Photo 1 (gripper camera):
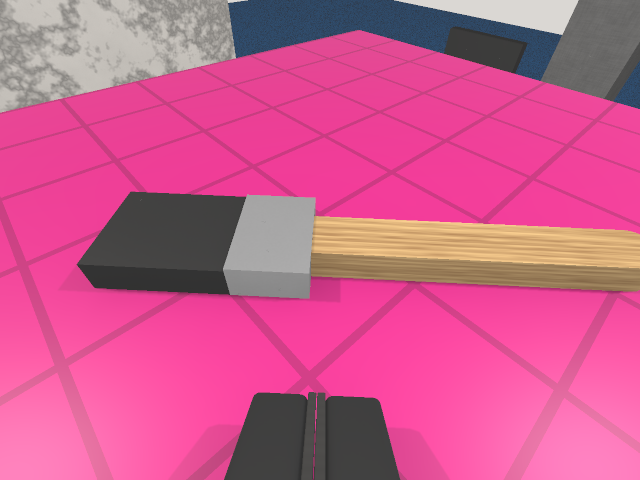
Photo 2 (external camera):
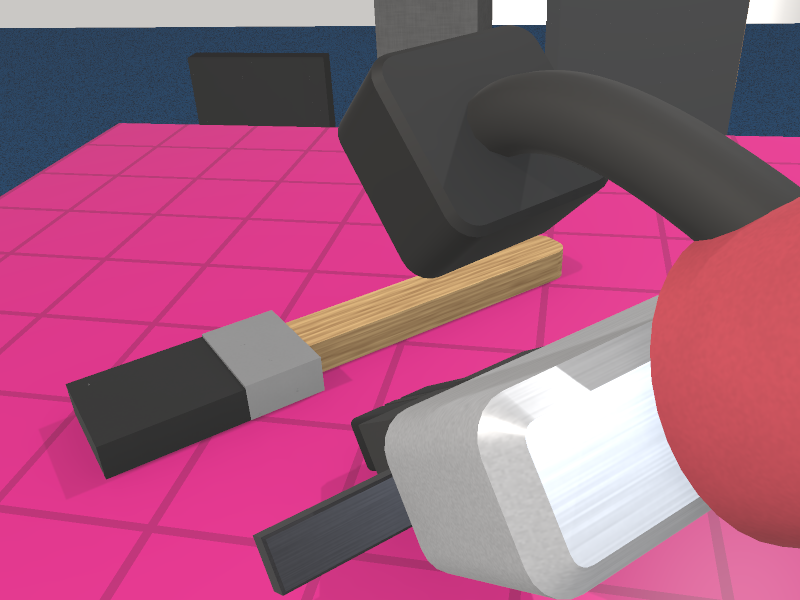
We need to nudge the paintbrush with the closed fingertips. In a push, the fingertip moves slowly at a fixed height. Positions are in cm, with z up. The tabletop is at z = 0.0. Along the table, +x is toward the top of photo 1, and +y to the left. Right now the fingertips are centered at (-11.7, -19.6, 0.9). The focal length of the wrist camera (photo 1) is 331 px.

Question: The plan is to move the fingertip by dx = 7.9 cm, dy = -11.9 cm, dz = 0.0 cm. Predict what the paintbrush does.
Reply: It slides, and turns counterclockwise by about 15° (seen from above).

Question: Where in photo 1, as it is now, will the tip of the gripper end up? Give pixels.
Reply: (614, 207)

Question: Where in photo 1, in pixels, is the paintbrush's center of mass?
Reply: (333, 246)
